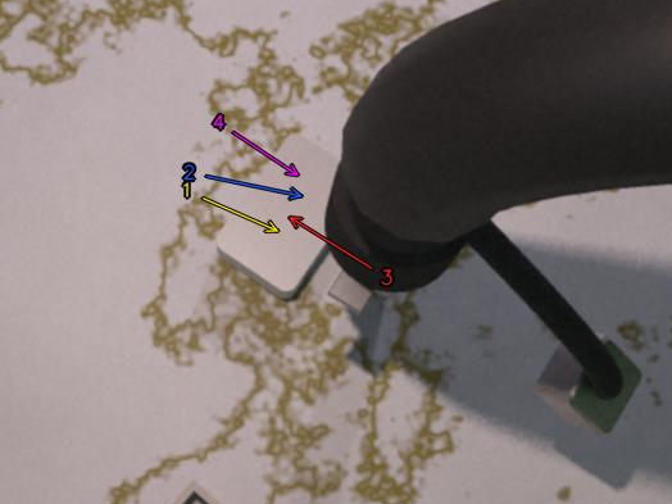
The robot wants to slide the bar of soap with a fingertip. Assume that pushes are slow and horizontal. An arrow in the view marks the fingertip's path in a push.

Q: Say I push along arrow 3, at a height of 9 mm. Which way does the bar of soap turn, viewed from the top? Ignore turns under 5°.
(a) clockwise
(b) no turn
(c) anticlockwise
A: b
